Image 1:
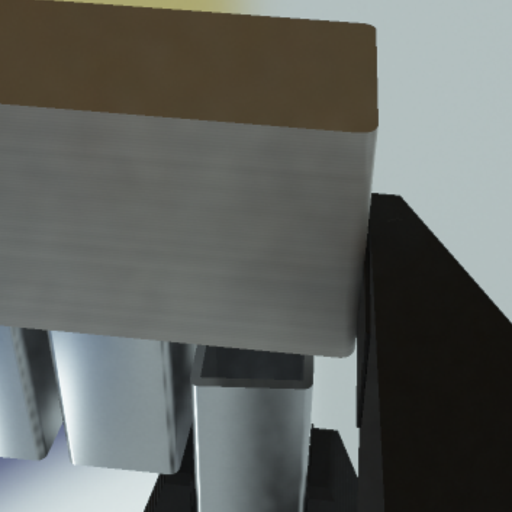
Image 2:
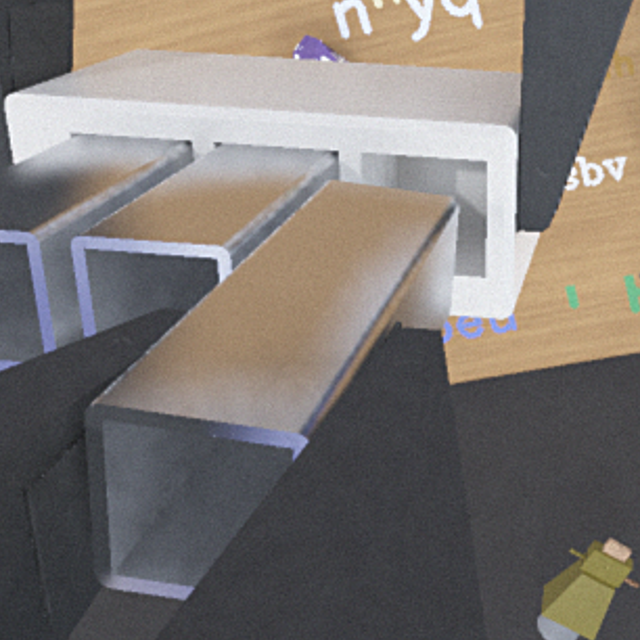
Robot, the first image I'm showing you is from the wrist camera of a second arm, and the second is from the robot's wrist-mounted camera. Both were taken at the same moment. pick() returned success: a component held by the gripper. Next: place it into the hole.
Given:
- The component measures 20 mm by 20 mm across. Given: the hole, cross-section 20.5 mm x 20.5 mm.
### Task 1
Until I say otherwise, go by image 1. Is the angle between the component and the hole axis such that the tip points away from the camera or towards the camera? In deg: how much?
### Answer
0°
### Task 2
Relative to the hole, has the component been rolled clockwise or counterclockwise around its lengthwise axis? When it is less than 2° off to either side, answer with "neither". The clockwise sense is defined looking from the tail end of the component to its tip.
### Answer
clockwise
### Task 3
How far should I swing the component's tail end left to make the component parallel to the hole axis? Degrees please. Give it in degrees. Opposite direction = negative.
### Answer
0
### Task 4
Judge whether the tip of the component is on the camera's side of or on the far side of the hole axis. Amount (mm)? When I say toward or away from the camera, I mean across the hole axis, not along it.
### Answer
far side, 0.4 mm
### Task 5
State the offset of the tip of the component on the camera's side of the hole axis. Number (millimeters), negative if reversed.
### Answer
-0.4
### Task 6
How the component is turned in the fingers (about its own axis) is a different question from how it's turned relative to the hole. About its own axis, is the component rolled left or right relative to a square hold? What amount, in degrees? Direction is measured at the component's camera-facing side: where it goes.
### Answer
right, 4°
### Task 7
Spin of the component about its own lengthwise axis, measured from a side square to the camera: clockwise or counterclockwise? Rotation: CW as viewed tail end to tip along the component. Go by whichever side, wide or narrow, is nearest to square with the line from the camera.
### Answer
counterclockwise
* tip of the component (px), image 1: (256, 336)
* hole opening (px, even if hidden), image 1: (268, 276)
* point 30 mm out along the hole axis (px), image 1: (265, 400)
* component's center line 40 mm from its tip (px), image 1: (254, 479)
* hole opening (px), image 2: (424, 216)
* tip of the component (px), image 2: (388, 250)
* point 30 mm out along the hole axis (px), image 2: (367, 299)
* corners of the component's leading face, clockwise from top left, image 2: (324, 178), (459, 197), (450, 320), (320, 301)
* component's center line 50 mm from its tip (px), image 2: (240, 457)
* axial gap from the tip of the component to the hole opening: 14.1 mm
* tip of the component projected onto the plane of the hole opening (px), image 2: (413, 216)
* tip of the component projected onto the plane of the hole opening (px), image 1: (257, 274)
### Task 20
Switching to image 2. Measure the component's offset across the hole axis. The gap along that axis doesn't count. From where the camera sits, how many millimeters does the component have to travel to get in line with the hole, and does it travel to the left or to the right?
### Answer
1.9 mm, to the right
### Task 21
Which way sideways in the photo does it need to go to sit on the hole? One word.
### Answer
right
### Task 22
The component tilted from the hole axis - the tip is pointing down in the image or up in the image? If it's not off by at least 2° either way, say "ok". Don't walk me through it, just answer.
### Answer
ok
